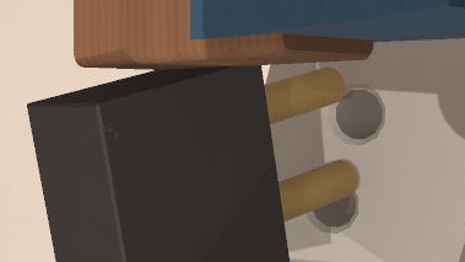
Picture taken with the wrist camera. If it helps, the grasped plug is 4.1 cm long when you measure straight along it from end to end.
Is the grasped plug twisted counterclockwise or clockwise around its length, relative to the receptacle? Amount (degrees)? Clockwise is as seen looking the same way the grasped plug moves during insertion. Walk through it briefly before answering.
Across its tip, its midline runs from [327, 67] to [344, 195]
Matched to the receptacle, that would run from [344, 70] to [328, 190]
So it's rolled about 18° counterclockwise
Final answer: 18 degrees counterclockwise
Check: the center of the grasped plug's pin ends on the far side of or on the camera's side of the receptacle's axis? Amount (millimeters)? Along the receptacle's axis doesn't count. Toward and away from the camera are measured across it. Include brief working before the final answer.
Tip at [336, 132], receptacle at [343, 159]
Gap along the axis ≈ 2.1 mm
Pushed straight in, it lands at [343, 131]
Its miss has a component of 3.2 px towards the camera
Scale that way ≈ 7.23 px/mm
Offset = 3.2 / 7.23 = 0.4 mm
Final answer: 0.4 mm to the camera's side
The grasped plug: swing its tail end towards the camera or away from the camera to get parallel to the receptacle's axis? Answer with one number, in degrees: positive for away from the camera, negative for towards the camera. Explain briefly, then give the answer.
Tip at [336, 132]
30 mm back along its center line: [157, 194]
If it were straight, that would be at [201, 141]
The difference has a component of 57.2 px away from the camera
At about 7.62 px/mm, that's 57.2 / 7.62 = 7.5 mm
Its tail end leans asin(7.5 / 30) = 14° that way, so its tip points towards the camera
Final answer: -14
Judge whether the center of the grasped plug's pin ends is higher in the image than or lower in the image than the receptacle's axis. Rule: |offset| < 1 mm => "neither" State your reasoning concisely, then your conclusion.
Tip at [336, 132], receptacle at [343, 159]
Gap along the axis ≈ 2.1 mm
Pushed straight in, it lands at [343, 131]
Its miss has a component of 27.6 px up in the image
Scale that way ≈ 7.84 px/mm
Offset = 27.6 / 7.84 = 3.5 mm
Final answer: Higher
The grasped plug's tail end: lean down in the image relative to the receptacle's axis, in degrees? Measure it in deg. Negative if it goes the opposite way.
10
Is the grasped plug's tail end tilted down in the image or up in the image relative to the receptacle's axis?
Down
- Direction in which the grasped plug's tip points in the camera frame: [0.80, -0.24, 0.55]
